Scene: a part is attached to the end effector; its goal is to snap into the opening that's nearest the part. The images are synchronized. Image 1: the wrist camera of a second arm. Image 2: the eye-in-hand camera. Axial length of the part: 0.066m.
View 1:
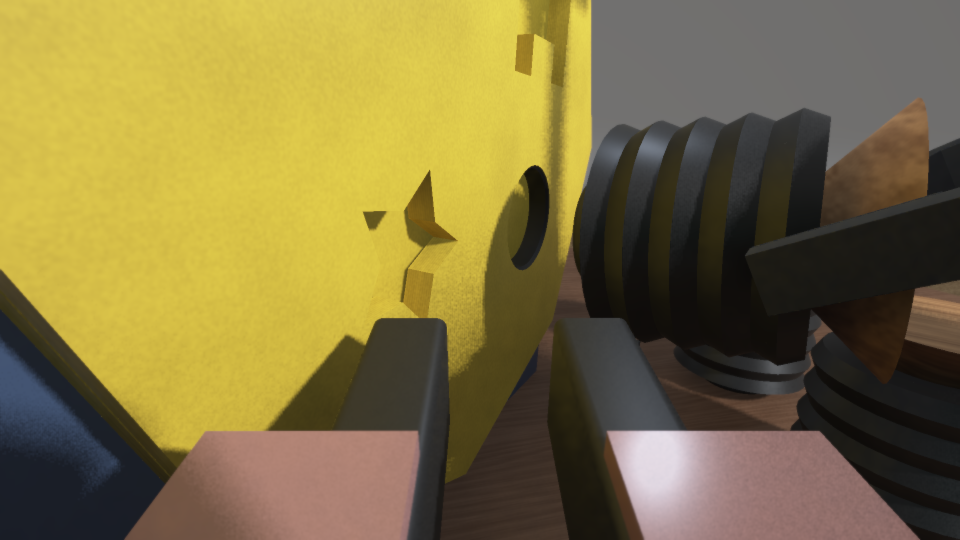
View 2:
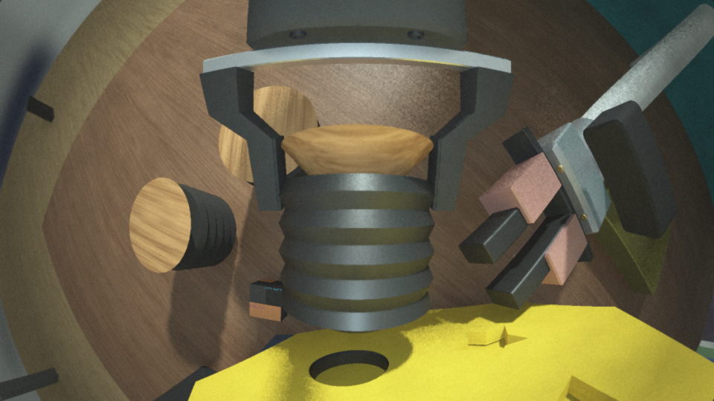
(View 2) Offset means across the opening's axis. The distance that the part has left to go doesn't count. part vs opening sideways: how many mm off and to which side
5.5 mm, right
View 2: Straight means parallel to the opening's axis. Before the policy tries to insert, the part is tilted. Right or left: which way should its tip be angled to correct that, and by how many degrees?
Right, 6 degrees
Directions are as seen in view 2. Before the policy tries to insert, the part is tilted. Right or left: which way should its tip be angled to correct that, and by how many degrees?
Right, 6 degrees
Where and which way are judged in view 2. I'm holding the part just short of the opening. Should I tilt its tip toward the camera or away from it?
Toward the camera.
